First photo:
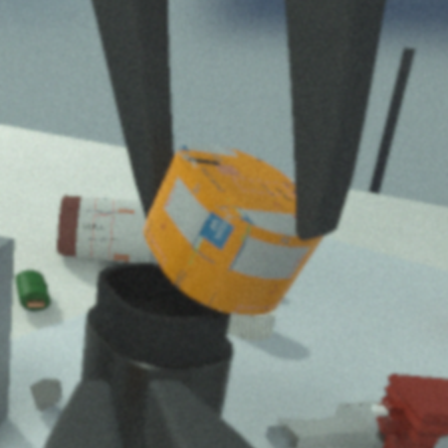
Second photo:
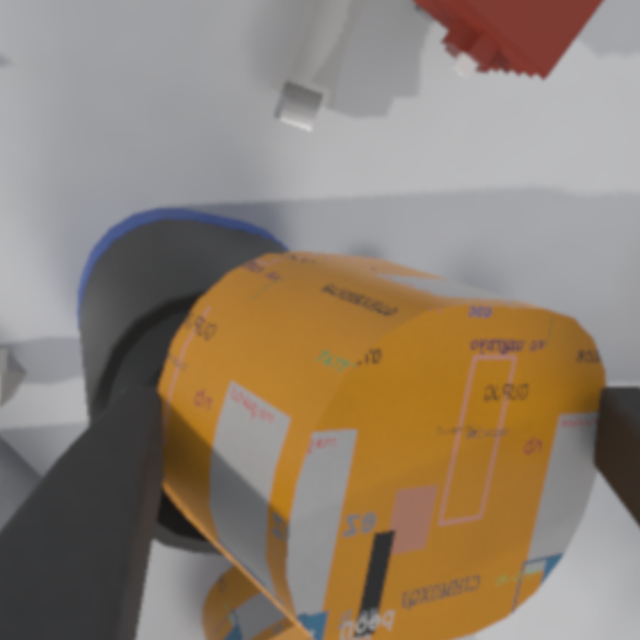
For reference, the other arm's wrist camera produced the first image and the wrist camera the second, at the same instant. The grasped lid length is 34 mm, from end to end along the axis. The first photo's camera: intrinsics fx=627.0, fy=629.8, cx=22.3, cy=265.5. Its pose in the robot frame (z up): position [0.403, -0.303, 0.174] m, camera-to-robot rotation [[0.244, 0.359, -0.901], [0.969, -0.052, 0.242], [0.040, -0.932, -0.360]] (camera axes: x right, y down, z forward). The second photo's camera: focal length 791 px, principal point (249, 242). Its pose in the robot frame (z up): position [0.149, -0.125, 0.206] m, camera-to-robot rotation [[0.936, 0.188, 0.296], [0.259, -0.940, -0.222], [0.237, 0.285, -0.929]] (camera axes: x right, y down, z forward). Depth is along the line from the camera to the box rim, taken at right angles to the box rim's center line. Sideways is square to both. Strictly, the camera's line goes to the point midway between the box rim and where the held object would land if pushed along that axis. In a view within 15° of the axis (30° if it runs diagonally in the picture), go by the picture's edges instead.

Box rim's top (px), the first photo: (161, 288)
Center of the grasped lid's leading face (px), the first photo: (209, 262)
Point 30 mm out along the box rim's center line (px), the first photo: (171, 213)
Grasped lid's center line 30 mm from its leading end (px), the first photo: (245, 195)
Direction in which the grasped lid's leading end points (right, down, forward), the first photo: [-0.25, 0.78, 0.58]
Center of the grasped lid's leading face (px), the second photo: (313, 392)
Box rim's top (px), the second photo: (266, 455)
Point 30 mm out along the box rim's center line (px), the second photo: (318, 562)
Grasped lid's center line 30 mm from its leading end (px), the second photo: (447, 467)
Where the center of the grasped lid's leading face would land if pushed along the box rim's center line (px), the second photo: (296, 366)
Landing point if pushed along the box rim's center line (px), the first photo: (205, 286)

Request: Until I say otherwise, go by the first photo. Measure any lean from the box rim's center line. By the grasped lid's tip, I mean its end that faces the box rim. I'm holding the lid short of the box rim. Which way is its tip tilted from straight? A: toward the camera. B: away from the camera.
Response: B

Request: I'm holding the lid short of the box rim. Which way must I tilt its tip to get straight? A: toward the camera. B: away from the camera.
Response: A

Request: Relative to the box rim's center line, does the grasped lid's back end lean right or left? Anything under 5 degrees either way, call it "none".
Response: Right

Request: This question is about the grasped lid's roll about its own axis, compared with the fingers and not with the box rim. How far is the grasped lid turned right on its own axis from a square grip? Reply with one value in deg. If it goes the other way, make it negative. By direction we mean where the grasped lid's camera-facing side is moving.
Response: -12

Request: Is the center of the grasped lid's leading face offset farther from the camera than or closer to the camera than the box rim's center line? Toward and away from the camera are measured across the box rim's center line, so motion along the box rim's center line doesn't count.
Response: Farther

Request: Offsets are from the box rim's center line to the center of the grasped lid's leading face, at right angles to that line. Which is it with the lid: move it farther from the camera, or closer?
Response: Move it closer to the camera, 8.8 mm.

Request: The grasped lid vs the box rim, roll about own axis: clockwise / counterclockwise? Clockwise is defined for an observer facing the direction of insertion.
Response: Counterclockwise

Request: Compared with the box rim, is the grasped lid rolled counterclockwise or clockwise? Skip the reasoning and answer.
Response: Counterclockwise

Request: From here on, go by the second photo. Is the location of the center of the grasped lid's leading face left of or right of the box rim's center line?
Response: Right
